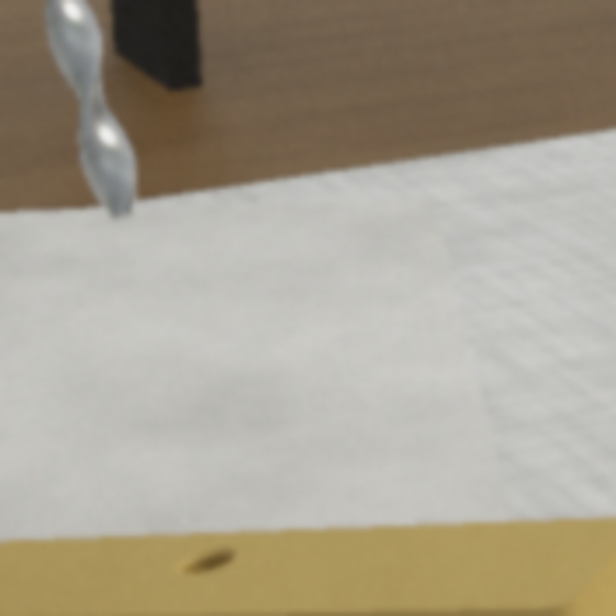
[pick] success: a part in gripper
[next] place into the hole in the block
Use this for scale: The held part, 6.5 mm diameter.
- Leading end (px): (123, 217)
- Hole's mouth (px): (206, 560)
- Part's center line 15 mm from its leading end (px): (92, 103)
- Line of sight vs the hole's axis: 70.9 degrees
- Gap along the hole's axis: 46 mm
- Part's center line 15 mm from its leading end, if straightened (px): (94, 103)
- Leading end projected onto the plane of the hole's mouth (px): (206, 549)
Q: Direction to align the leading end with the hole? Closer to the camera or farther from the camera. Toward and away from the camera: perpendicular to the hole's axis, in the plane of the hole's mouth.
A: Closer
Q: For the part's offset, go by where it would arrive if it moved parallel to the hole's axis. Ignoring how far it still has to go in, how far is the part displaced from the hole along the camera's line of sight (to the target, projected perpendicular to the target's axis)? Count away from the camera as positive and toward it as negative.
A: +4 mm
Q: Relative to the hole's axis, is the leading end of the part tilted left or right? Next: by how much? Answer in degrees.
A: 0.9 degrees right
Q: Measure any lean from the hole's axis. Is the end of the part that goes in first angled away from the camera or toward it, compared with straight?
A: toward
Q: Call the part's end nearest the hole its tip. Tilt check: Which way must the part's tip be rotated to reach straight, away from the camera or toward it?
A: The tip must be rotated 17.1° away from the camera.
